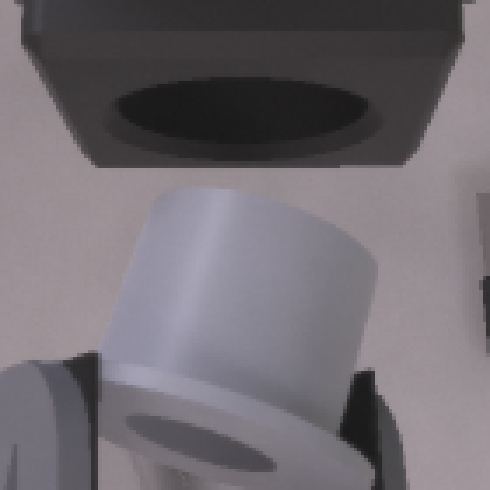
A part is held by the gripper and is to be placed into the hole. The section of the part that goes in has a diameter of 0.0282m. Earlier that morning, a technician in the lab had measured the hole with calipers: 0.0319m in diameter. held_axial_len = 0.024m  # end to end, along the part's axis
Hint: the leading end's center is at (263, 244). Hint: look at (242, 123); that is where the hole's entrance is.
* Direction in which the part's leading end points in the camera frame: [0.28, -0.83, 0.48]
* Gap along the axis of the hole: 16 mm
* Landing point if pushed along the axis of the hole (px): (262, 112)
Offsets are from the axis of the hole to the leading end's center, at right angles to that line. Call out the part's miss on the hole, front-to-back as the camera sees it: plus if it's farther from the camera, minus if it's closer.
-5 mm
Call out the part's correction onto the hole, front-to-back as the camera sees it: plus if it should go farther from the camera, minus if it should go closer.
+5 mm
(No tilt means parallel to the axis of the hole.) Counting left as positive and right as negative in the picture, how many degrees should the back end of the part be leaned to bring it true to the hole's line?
-17°
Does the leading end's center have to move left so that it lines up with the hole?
Yes
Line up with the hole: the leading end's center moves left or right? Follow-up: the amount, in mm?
Left, 3 mm
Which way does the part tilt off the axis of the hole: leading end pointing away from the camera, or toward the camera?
Away
